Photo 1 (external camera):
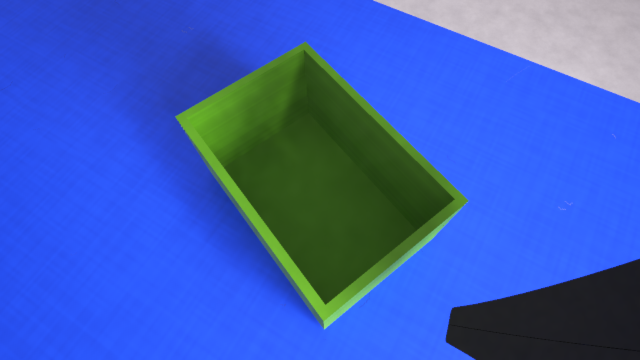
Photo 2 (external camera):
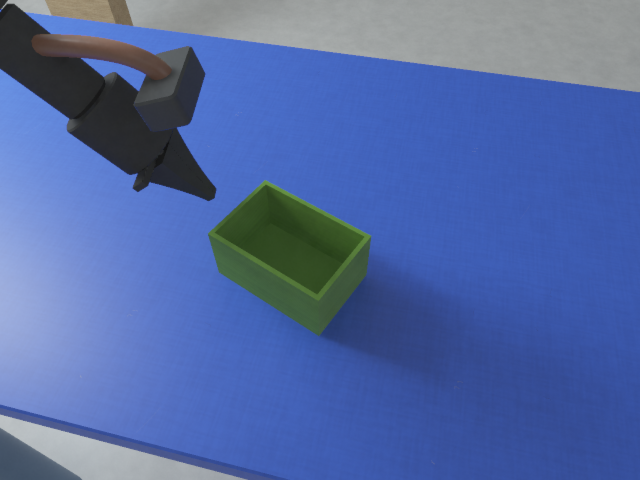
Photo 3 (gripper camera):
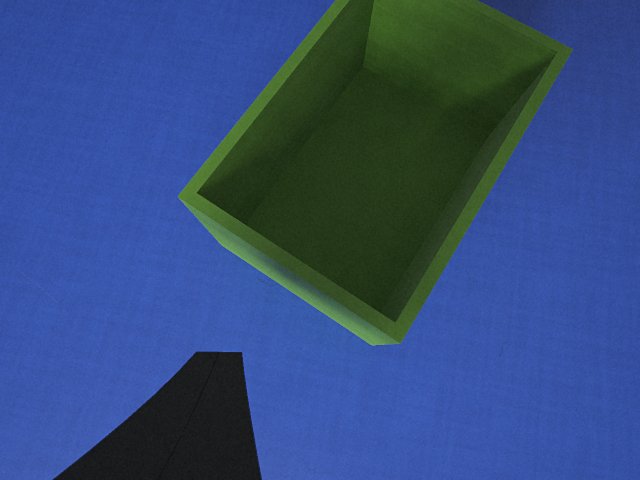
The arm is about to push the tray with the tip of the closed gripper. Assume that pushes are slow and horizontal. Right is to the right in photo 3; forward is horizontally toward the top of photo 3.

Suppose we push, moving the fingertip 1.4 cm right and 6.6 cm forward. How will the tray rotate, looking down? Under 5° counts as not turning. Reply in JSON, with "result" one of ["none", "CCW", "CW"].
{"result": "CW"}

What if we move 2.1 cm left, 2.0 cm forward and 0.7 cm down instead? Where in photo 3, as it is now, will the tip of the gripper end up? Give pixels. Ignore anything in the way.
[162, 290]

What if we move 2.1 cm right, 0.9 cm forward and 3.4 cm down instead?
[301, 330]
